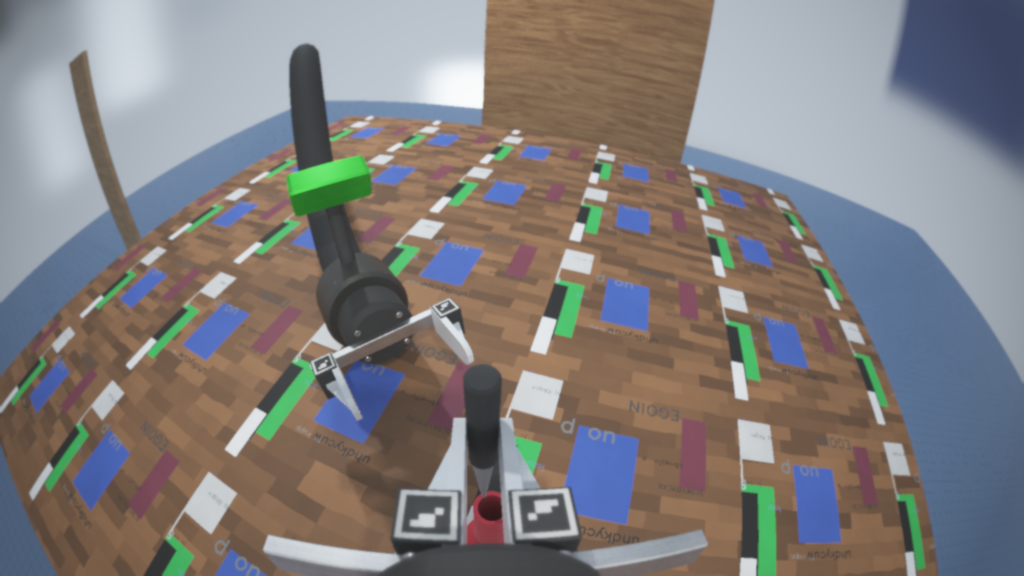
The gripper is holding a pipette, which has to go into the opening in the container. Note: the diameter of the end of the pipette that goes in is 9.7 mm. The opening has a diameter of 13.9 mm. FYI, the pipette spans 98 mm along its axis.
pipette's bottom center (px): (483, 495)
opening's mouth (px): (491, 508)
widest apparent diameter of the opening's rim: 29 px
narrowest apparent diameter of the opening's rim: 26 px
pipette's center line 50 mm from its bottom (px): (483, 451)
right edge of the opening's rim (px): (506, 508)
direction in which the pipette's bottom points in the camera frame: [-0.05, 0.77, 0.64]
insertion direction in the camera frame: [-0.06, 0.77, 0.64]
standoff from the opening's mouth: 0.9 mm
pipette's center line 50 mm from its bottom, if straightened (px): (484, 451)
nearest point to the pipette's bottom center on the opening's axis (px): (491, 507)
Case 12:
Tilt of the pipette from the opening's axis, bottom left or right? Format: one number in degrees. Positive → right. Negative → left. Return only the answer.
0
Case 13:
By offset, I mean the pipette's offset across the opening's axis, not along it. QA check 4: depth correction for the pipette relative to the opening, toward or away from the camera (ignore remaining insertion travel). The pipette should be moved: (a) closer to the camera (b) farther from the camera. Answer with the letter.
a
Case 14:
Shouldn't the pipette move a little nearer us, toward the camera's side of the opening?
Yes
